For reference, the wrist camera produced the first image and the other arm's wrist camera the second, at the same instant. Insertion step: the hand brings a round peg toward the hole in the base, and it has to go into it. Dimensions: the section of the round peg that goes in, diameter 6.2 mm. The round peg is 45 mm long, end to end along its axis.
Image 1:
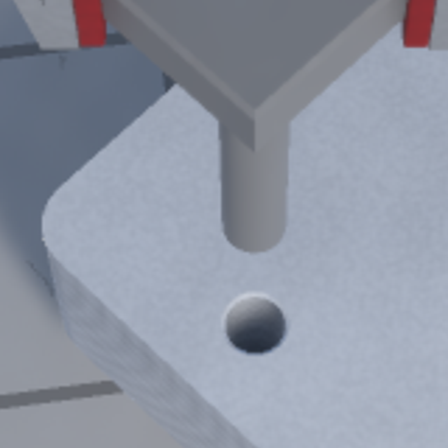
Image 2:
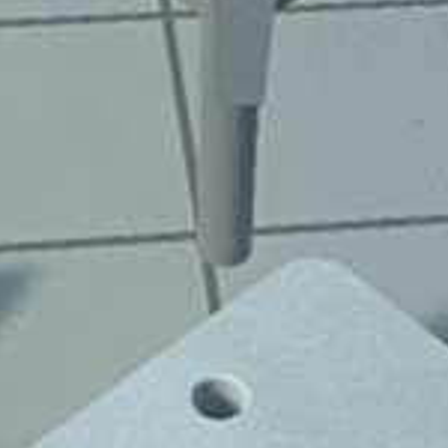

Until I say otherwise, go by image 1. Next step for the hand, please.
It's lined up and straight, so slide it straight in.
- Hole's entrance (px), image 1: (255, 323)
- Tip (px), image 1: (254, 223)
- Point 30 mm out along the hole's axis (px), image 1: (255, 204)
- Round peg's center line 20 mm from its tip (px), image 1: (254, 127)
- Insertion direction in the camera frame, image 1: [-0.02, 0.34, 0.94]
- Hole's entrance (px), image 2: (219, 397)
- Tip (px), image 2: (224, 246)
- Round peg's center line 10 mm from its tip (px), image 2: (226, 180)
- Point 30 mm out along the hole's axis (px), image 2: (225, 220)
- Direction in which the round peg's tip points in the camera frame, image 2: [-0.07, 0.50, 0.86]
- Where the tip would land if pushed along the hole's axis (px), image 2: (219, 396)
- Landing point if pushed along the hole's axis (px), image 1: (254, 324)
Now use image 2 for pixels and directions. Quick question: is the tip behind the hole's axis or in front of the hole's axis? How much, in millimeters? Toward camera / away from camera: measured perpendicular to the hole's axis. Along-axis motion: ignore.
0 mm
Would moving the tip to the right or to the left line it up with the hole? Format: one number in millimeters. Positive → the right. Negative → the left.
0
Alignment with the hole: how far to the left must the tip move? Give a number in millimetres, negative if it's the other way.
0
